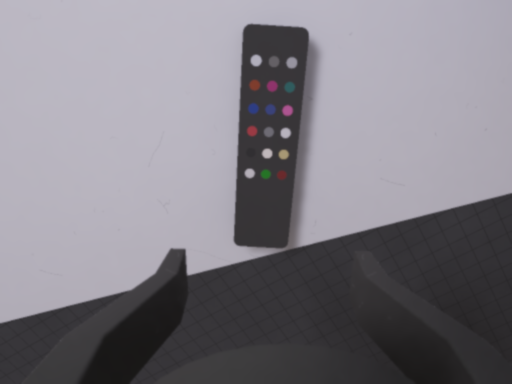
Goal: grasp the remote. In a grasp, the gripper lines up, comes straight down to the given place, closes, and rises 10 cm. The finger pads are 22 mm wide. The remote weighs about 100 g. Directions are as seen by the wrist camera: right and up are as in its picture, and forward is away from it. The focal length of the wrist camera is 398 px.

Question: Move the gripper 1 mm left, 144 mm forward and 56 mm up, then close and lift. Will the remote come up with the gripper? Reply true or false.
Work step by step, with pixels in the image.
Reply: Open fingertips: (218, 160) and (305, 161)
Their height above the table: 7 mm
Way in: clear.
The fingers overlap it by 11 mm from their tips.
Width at the pads: 44 mm
Once gripped, the pads press on it head-on.
Weight: about 100 g
Center of mass: (267, 145), 13 mm horizontally from the middle of where it's gripped
The pads can hold that.
Answer: true

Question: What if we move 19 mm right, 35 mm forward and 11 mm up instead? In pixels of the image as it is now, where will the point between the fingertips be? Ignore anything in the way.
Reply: (305, 236)

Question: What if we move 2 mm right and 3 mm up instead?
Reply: (275, 265)

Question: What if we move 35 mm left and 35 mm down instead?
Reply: (183, 361)
